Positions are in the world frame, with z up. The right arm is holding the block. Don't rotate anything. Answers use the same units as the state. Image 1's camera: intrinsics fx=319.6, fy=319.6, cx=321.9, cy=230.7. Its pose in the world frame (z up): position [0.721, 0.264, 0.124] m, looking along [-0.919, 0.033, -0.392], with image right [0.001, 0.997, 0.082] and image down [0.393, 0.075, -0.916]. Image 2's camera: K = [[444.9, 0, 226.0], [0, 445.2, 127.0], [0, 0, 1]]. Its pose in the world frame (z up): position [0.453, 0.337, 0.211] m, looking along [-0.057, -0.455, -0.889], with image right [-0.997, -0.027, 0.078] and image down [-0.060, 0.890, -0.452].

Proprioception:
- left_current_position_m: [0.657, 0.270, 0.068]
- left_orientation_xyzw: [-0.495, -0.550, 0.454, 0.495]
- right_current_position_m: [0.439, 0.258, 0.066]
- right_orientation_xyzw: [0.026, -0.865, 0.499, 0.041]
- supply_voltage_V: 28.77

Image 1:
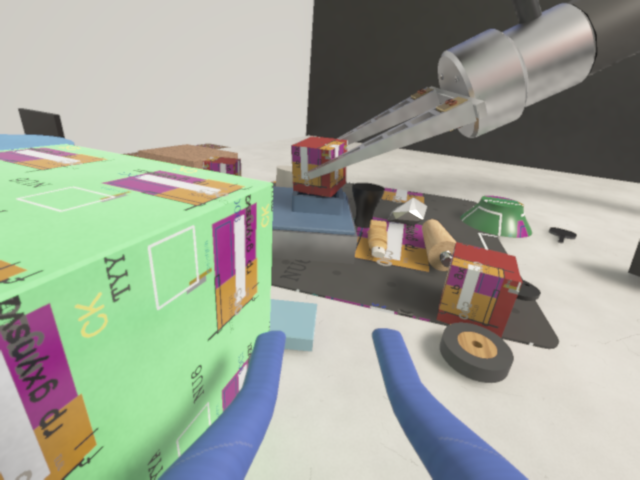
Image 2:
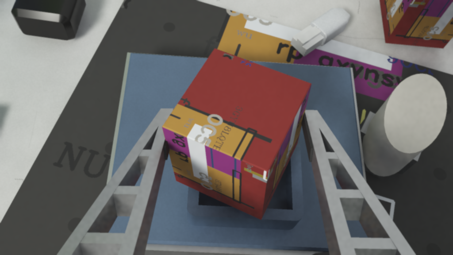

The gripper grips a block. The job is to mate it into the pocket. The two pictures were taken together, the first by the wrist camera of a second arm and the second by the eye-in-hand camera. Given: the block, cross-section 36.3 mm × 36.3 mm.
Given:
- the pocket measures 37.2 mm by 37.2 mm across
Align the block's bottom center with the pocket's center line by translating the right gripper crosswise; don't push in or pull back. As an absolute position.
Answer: [0.435, 0.257, 0.066]

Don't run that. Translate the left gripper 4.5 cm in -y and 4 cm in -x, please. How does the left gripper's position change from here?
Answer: [-0.040, -0.045, 0.000]
